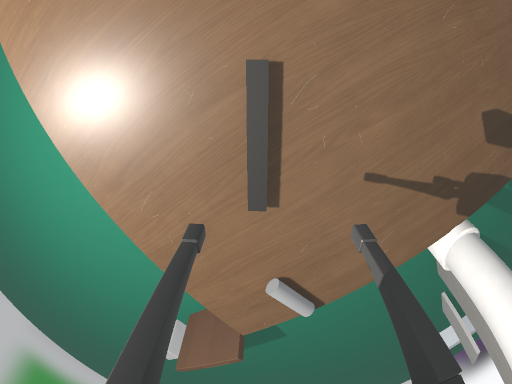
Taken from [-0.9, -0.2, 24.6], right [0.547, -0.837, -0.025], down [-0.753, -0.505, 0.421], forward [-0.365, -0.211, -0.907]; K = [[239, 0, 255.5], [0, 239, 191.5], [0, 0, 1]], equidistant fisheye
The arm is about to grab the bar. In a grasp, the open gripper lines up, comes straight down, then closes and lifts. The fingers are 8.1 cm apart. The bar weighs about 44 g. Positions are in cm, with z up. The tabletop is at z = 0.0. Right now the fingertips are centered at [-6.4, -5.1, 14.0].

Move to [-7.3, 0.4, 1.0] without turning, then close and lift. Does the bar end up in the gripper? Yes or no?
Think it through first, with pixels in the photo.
Open fingertips: [183, 139] and [261, 137]
Their height above the table: 1.0 cm
Way in: a finger hits the bar at [262, 142].
Answer: No
